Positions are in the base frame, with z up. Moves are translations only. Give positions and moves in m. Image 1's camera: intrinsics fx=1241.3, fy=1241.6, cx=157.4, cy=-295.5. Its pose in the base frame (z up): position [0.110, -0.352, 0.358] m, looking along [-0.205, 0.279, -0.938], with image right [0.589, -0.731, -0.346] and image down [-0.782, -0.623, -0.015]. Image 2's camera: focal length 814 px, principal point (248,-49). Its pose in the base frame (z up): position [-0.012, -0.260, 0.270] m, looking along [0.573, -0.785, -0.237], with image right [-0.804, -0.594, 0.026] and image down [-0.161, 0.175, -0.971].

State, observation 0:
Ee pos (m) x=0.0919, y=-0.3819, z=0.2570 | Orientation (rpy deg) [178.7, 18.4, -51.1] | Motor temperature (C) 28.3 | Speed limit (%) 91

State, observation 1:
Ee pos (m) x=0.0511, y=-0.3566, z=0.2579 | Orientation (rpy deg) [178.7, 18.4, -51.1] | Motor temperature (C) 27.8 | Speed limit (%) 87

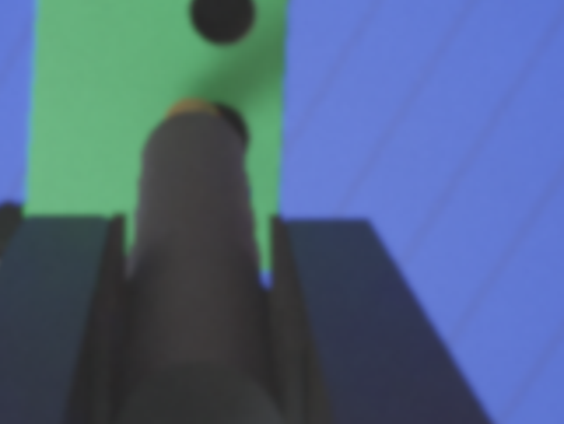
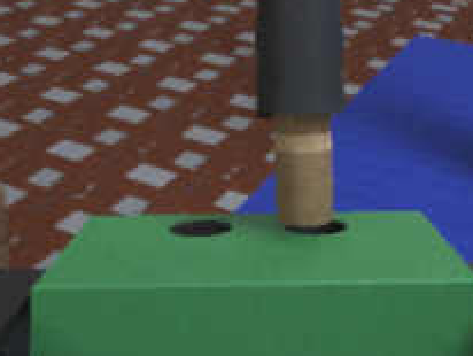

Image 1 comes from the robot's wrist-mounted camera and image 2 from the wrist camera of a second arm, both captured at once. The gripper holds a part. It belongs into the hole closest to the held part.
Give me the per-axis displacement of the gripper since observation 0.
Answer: x=-0.0408, y=0.0253, z=0.0009
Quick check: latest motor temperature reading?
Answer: 27.8 C
